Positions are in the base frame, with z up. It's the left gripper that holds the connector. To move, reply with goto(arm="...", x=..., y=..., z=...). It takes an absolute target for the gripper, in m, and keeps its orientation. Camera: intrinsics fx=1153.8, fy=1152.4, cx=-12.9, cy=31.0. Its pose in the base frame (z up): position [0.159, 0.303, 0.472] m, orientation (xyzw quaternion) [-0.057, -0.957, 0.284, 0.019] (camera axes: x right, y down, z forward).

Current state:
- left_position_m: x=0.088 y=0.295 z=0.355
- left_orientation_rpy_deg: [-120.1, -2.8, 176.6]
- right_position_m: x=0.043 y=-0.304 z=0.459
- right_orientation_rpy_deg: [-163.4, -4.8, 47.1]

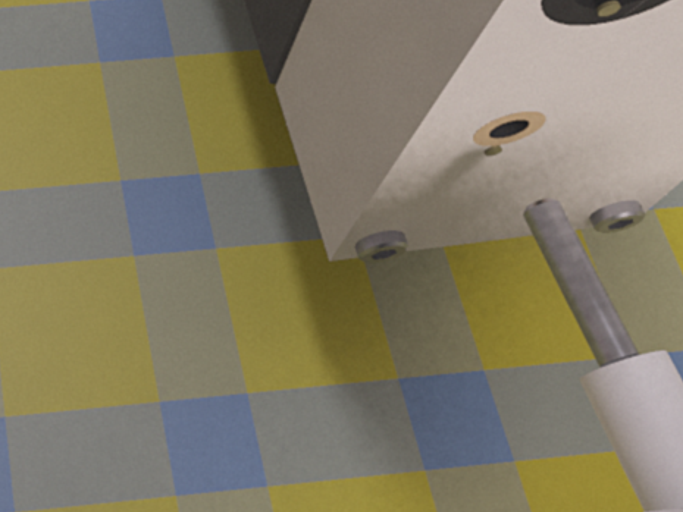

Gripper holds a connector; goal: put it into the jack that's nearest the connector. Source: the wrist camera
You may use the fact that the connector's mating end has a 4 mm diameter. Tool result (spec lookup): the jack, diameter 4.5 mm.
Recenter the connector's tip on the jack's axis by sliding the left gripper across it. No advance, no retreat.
goto(arm="left", x=0.088, y=0.295, z=0.355)
